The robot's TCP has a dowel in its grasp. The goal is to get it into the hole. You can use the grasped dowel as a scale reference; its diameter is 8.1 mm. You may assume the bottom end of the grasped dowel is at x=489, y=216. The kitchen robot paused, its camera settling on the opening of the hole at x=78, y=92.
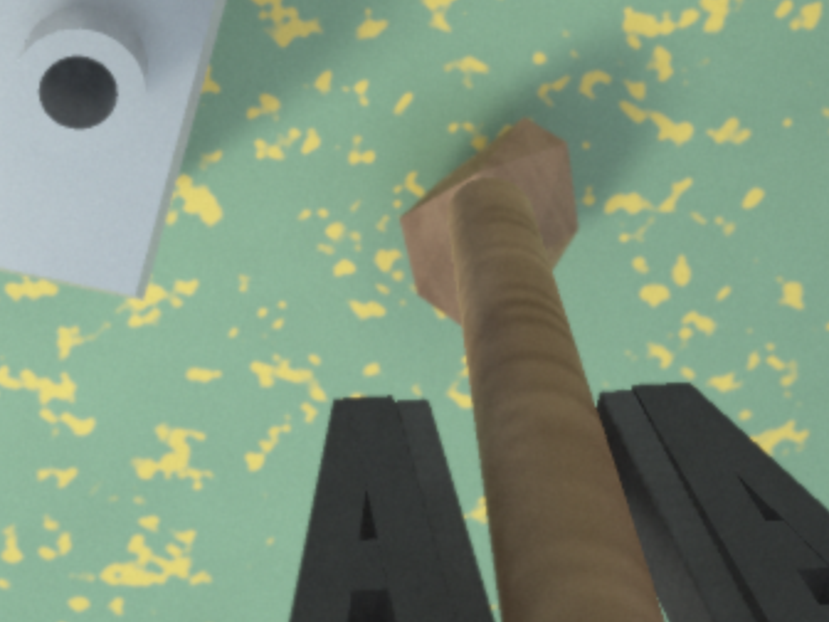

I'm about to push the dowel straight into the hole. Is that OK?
No. Tilt the dowel's tail end 10 deg right and 6 deg to the far side, pivoting on its tip. Shift the dowel 41.7 mm left and 8.0 mm to the near side. Then push it straight in.
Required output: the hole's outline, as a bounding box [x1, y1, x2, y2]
[38, 56, 117, 129]
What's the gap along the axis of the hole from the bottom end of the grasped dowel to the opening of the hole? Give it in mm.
31.8 mm
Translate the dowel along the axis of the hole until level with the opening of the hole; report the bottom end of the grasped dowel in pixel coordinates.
x=418, y=93
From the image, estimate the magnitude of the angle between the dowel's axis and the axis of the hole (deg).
12 deg
